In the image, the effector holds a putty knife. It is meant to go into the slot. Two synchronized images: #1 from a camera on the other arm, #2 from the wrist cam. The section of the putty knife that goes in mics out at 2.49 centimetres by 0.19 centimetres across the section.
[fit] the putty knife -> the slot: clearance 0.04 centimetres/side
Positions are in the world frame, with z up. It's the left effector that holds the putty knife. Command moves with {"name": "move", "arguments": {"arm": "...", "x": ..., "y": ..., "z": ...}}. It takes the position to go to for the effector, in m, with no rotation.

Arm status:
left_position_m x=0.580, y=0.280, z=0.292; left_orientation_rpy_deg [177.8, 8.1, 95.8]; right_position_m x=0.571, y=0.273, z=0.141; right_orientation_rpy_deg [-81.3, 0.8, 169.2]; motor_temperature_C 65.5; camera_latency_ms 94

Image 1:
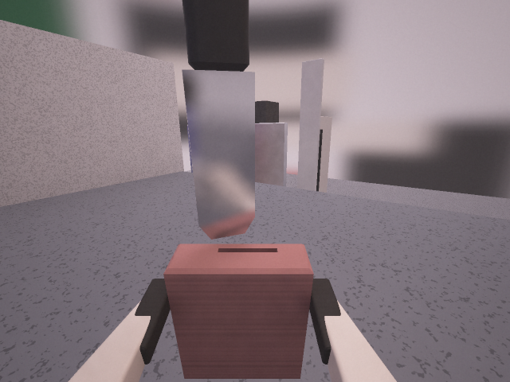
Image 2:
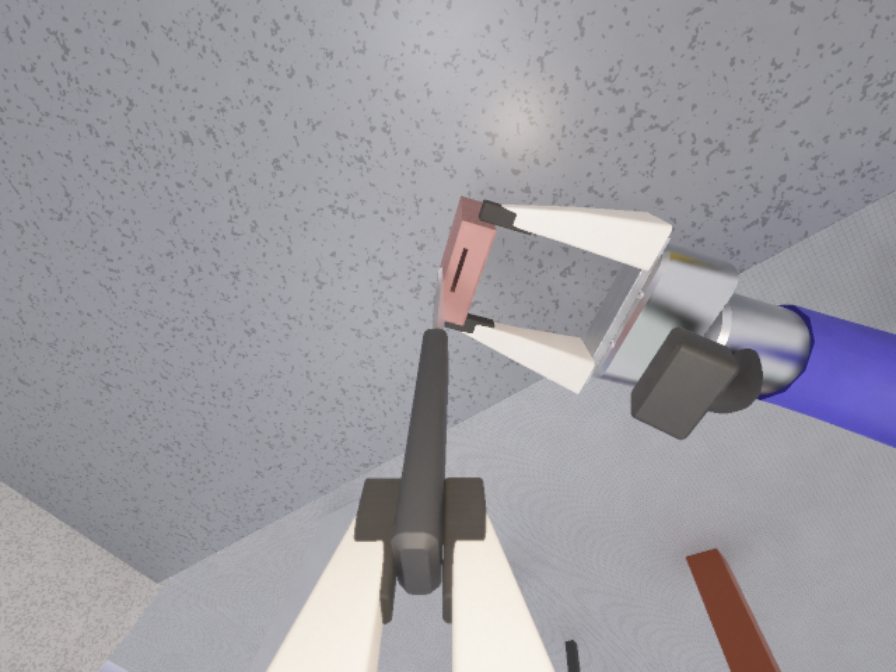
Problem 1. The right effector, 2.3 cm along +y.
{"name": "move", "arguments": {"arm": "right", "x": 0.571, "y": 0.296, "z": 0.141}}
